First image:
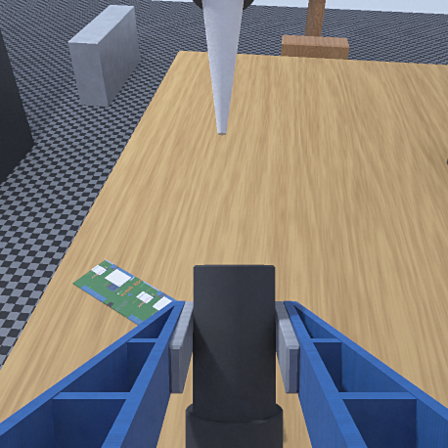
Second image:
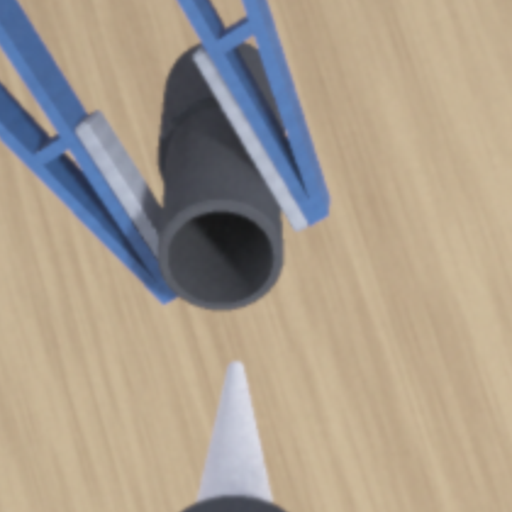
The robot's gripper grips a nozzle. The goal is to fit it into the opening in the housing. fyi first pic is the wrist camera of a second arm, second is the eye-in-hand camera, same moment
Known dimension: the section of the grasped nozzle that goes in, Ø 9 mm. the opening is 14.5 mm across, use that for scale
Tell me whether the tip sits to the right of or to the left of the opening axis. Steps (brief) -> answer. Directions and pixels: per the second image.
Tip at (235, 367), opening at (220, 258)
Gap along the axis ≈ 27.8 mm
Pushed straight in, it lands at (235, 247)
Its miss has a component of 14.3 px right
Scale that way ≈ 7.38 px/mm
Offset = 14.3 / 7.38 = 1.9 mm
=> Right

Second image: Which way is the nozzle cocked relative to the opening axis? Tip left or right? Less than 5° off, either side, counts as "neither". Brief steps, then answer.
Tip at (235, 367)
20 mm back along its center line: (234, 481)
If it were straight, that would be at (235, 481)
The difference has a component of 1.2 px left
At about 9.67 px/mm, that's 1.2 / 9.67 = 0.1 mm
Its rear end leans asin(0.1 / 20) = 0° that way
=> neither

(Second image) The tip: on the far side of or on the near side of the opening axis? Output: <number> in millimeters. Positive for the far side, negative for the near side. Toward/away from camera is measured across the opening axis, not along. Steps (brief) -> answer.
The second image: tip at (235, 367), opening at (220, 258)
The first image: tip at (222, 134), opening at (234, 265)
Let g be the gap along the axis, d the offset away from the second image's camera, and s the offset to the right in the second image
s ≈ 1.9 mm
In the second image it looks 12.5 mm out along the axis: 0.51 g + 0.86 d - 0.01 s = 12.5
In the first image it looks 27.8 mm out along the axis: 1.0 g - 0.02 d - 0.01 s = 27.8
Solving: g = 27.8 mm, d = -1.9 mm
=> -1.9
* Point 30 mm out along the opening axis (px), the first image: (234, 124)
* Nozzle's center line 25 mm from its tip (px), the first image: (222, 17)
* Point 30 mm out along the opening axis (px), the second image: (218, 391)
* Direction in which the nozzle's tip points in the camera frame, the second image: [0.01, -0.65, 0.76]
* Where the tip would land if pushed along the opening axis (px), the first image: (221, 265)
